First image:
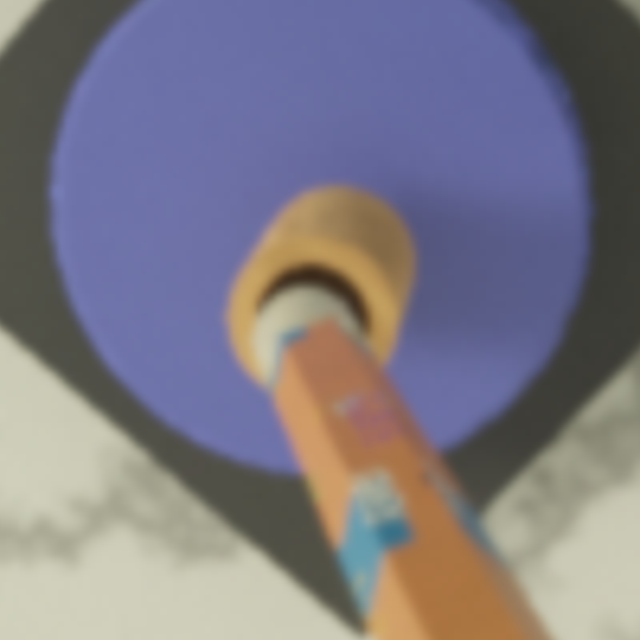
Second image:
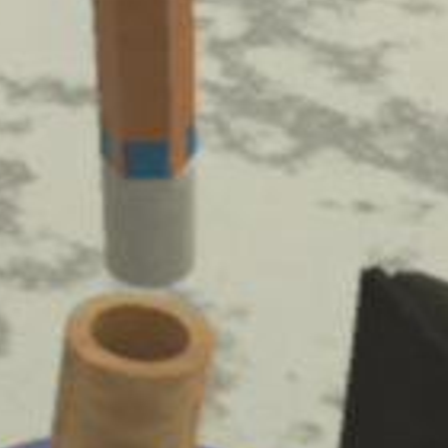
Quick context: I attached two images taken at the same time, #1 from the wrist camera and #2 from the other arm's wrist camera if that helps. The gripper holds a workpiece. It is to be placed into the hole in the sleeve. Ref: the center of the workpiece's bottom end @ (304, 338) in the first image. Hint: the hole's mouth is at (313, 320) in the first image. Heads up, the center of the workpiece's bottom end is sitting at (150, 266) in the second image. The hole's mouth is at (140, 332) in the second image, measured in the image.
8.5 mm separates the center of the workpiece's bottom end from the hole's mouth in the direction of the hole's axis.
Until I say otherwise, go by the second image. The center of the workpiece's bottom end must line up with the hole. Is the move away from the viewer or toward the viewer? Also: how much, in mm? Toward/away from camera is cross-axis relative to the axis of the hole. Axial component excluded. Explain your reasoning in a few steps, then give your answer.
The second image: leading end at (150, 266), hole at (140, 332)
The first image: leading end at (304, 338), hole at (313, 320)
Let g be the gap along the axis, d the offset away from the second image's camera, and s the offset to the right in the second image
s ≈ 0.0 mm
In the second image it looks 7.1 mm out along the axis: 0.84 g + 0.55 d = 7.1
In the first image it looks 1.8 mm out along the axis: 0.22 g + 0.91 d - 0.35 s = 1.8
Solving: g = 8.5 mm, d = -0.1 mm
Final answer: 0.1 mm away

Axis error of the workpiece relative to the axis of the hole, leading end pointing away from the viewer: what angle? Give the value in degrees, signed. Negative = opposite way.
9

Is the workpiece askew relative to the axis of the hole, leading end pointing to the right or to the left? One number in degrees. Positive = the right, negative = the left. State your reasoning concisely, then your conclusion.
Leading end at (150, 266)
30 mm back along its center line: (143, 22)
If it were straight, that would be at (186, 4)
The difference has a component of 39.6 px to the left
At about 10.27 px/mm, that's 39.6 / 10.27 = 3.9 mm
Its rear end leans asin(3.9 / 30) = 7° that way, so its leading end points to the right
Final answer: 7
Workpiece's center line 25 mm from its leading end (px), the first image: (334, 395)
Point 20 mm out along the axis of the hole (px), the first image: (292, 364)
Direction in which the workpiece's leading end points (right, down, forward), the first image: [-0.20, -0.31, 0.93]
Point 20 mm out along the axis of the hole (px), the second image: (164, 170)
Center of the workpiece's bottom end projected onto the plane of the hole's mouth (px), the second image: (140, 332)
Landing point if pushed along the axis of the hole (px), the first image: (313, 320)
